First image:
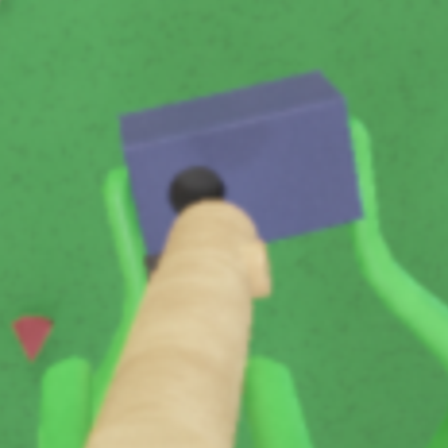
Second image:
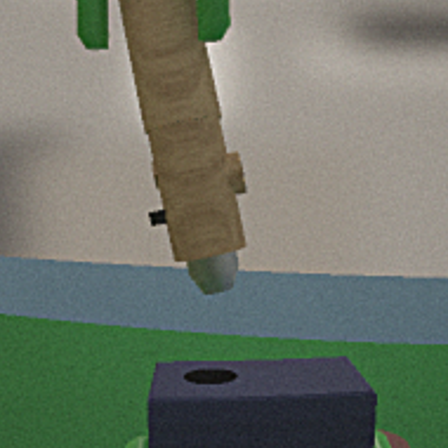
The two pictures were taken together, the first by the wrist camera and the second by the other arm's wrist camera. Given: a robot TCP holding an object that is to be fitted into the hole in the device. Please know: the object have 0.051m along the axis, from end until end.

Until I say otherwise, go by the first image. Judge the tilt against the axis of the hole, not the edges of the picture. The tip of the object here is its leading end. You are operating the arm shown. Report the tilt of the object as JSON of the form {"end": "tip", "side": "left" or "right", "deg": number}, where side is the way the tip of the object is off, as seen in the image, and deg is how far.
{"end": "tip", "side": "right", "deg": 11}

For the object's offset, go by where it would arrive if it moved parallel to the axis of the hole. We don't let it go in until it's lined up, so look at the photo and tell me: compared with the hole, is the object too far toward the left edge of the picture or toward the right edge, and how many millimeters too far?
Toward the right edge, 1 mm

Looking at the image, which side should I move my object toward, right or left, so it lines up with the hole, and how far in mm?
Left, 1 mm

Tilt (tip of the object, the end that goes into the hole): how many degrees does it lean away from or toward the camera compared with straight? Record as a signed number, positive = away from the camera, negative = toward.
4°

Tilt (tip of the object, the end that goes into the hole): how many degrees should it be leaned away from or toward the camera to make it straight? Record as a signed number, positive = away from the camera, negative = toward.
-4°

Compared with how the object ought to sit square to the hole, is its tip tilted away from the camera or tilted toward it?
Away from the camera
